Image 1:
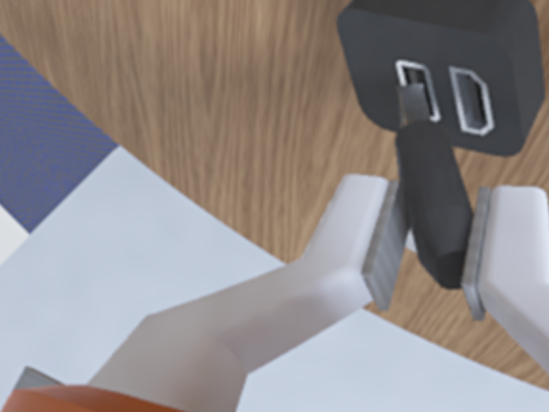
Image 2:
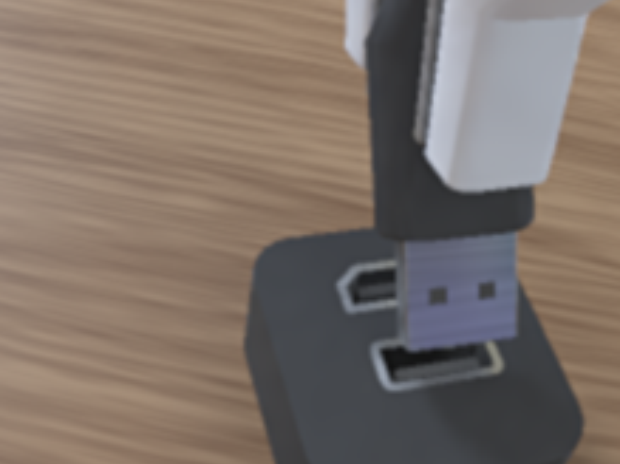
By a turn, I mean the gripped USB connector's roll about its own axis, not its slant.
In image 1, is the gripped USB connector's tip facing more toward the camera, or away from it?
Away
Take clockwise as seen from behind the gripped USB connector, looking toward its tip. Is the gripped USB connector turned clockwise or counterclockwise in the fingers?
Clockwise
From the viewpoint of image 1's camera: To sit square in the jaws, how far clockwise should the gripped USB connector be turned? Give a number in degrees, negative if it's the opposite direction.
-7.7
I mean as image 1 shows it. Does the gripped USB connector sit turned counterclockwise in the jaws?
No
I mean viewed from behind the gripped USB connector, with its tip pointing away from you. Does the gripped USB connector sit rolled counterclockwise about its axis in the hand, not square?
No
